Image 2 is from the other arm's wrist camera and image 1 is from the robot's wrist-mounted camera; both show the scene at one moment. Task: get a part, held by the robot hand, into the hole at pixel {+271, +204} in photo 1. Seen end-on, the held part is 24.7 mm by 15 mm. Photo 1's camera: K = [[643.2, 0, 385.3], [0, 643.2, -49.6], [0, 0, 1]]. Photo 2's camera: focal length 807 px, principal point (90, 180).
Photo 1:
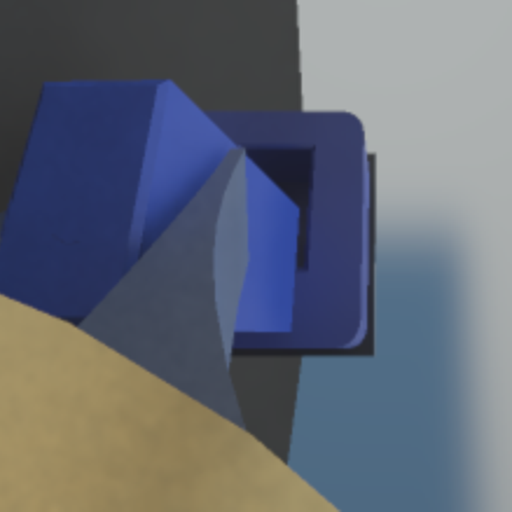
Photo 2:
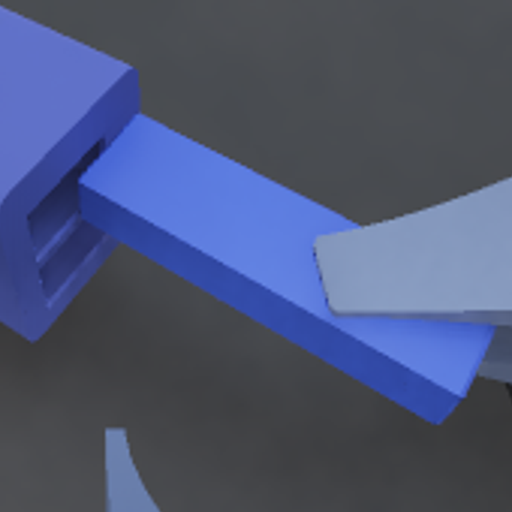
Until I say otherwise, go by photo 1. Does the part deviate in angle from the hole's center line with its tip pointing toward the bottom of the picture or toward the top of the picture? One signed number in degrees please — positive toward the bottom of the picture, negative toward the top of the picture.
-1

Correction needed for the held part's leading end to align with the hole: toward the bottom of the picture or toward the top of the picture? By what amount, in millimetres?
Up, 14 mm

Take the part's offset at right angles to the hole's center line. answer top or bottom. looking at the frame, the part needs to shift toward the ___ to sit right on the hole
top

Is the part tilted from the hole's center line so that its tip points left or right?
Right

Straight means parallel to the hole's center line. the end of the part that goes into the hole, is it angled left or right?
right

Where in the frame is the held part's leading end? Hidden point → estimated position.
(262, 268)

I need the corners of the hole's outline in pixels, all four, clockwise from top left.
(242, 147), (311, 147), (303, 267), (228, 267)

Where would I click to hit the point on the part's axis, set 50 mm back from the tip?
(194, 239)

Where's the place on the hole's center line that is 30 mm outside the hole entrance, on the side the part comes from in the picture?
(248, 175)

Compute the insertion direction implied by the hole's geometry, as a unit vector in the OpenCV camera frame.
[0.00, 0.53, 0.85]

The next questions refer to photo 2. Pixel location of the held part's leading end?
(106, 164)

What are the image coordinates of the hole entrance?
(70, 199)

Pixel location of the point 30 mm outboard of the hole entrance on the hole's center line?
(179, 260)

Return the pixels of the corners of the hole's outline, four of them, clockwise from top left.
(101, 139), (106, 183), (39, 258), (29, 216)

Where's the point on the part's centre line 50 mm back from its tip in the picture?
(294, 266)

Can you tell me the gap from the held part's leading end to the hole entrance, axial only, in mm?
1 mm

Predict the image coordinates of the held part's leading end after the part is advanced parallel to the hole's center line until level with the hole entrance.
(104, 163)

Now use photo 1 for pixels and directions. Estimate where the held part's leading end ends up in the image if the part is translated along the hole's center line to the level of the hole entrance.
(263, 268)

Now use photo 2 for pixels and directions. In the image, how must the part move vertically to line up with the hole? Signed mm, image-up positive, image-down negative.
-11 mm

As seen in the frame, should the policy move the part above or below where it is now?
Below

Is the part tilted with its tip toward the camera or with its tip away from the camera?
It's tilted 3° with its tip toward the camera.

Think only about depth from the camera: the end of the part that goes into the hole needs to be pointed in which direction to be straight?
Away from the camera
